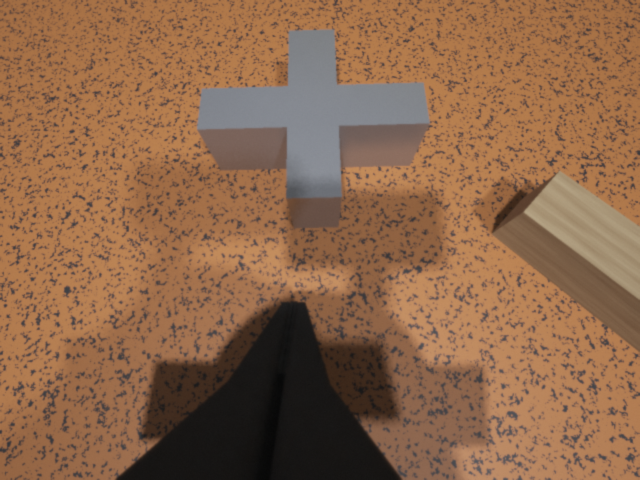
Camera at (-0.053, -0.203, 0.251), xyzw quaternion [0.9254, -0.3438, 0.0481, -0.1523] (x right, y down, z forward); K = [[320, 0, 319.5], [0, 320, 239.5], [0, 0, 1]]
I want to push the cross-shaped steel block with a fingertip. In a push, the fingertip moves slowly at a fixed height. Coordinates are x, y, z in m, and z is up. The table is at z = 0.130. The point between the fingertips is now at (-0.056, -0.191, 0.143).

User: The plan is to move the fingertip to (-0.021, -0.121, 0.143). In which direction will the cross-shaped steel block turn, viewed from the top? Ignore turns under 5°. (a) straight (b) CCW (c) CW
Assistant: c

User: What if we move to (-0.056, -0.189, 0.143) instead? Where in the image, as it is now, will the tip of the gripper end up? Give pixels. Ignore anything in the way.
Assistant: (292, 319)

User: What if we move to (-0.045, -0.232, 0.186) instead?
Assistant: (467, 443)

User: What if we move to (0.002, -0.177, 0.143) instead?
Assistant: (392, 189)

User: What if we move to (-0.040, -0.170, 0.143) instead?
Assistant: (293, 246)
